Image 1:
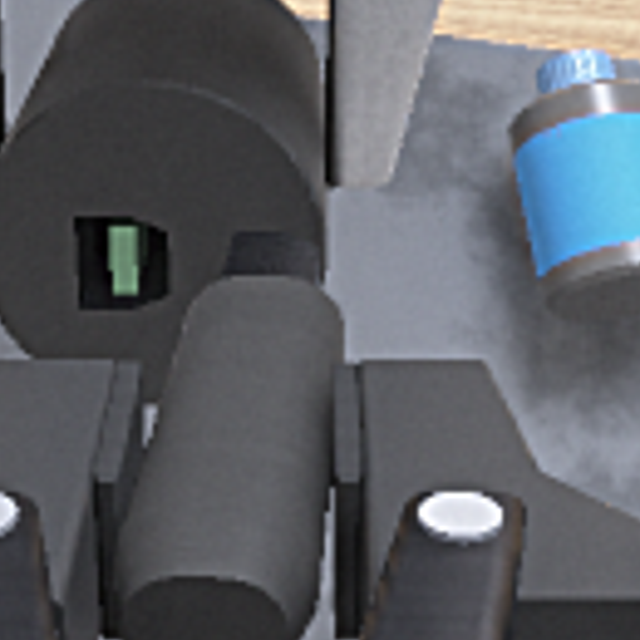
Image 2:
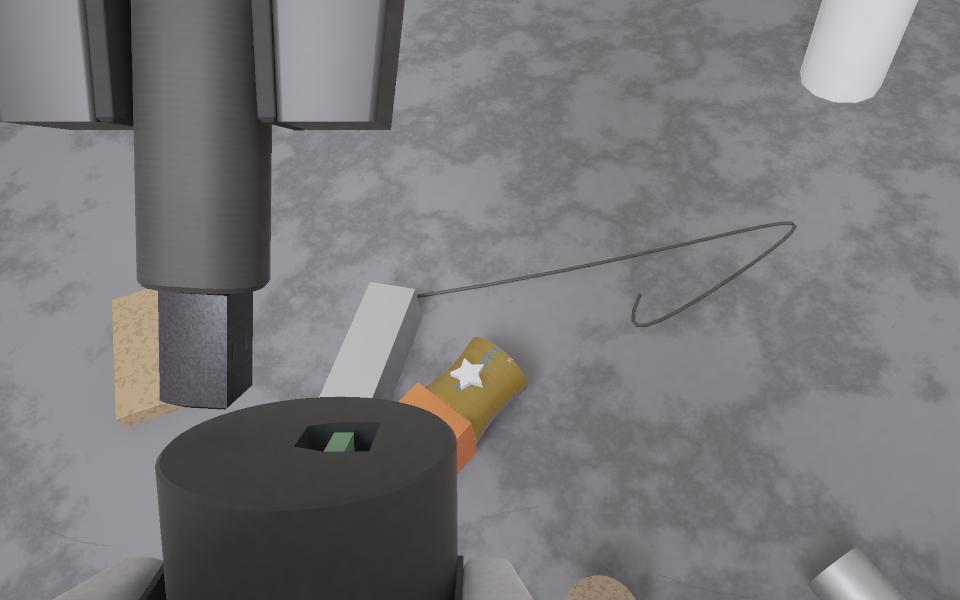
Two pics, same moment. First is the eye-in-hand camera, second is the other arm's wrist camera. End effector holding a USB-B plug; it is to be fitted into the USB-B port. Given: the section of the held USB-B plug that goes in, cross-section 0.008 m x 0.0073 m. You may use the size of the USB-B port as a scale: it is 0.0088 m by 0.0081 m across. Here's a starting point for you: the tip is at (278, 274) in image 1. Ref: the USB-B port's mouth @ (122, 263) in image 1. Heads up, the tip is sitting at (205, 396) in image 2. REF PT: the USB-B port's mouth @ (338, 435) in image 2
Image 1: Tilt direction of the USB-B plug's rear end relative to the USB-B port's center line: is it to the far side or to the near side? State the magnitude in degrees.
Far side, 1°

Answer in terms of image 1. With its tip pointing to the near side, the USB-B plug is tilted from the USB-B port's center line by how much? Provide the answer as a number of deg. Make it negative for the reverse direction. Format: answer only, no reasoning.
1

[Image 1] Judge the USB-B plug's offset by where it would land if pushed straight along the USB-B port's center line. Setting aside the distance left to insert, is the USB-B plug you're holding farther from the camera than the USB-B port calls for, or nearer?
Nearer

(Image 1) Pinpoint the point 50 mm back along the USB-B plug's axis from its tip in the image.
(209, 613)

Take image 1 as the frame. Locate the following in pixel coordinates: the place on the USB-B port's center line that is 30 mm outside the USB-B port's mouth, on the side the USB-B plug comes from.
(81, 427)

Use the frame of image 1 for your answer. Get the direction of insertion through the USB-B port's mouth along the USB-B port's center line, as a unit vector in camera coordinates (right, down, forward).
[0.00, -0.40, 0.92]

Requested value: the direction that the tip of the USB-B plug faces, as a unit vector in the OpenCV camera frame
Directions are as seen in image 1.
[0.06, -0.40, 0.92]

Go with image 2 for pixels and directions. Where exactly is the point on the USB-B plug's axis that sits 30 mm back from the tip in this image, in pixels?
(204, 105)

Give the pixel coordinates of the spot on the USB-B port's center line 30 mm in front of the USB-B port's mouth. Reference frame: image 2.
(328, 154)

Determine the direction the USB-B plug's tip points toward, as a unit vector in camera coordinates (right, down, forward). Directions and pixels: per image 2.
[-0.06, 0.98, 0.17]

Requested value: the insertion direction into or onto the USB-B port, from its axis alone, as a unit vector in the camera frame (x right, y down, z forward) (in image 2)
[0.00, 0.98, 0.17]

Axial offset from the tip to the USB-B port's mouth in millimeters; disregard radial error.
4.8 mm

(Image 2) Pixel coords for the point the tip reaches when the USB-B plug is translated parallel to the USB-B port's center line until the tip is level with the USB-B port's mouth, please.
(209, 439)

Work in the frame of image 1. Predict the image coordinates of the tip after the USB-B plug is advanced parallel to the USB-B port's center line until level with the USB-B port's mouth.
(279, 253)
